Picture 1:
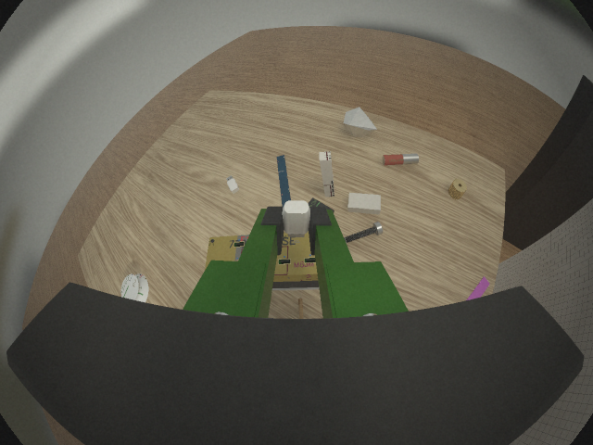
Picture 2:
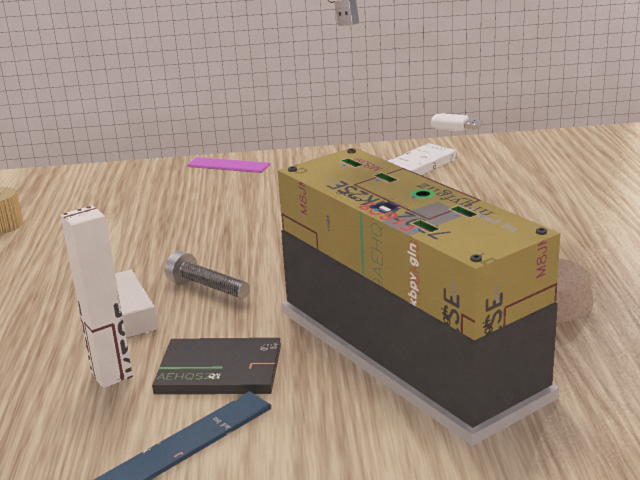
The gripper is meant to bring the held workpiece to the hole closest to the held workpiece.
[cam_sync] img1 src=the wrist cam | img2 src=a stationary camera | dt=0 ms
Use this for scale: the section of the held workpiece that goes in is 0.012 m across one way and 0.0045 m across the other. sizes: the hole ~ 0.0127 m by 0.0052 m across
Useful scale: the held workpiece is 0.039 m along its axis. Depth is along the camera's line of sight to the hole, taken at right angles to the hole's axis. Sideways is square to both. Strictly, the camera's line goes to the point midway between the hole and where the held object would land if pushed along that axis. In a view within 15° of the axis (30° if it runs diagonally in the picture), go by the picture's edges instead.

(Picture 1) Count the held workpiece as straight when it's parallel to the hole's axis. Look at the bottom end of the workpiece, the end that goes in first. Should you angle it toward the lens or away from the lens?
toward

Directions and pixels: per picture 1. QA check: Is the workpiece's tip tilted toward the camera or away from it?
The tip is tilted 4.9° away from the camera.

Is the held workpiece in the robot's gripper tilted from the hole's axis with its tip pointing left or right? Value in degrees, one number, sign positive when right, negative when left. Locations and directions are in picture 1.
-10.3

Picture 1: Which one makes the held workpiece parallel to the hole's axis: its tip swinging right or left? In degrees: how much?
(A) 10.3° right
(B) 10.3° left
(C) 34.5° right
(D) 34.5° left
A

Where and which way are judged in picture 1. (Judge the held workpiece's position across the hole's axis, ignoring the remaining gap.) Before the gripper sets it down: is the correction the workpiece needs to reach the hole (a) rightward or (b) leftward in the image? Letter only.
a

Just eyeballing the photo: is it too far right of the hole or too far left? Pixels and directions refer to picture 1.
It's too far left.

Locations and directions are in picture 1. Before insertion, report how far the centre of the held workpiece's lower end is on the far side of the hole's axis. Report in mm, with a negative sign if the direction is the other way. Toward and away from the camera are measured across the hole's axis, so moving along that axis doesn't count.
-0.5

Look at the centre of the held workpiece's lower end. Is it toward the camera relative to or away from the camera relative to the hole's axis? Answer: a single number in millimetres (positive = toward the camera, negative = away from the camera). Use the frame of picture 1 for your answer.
0.5
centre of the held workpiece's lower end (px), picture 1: (296, 234)
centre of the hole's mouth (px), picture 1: (310, 260)
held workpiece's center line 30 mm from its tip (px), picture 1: (296, 214)
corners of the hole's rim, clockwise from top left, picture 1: (304, 258), (316, 257), (316, 262), (304, 263)
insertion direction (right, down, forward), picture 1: [0.19, 0.44, 0.88]
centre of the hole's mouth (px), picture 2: (351, 162)
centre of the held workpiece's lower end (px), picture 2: (348, 24)
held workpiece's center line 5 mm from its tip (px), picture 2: (347, 14)
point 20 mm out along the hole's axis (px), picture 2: (350, 125)
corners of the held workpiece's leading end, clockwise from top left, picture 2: (337, 26), (345, 24), (360, 23), (352, 25)
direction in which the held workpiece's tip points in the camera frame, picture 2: [0.16, 0.95, 0.28]
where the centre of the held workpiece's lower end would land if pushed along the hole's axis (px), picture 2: (354, 162)
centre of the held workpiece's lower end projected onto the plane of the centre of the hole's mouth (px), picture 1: (309, 261)
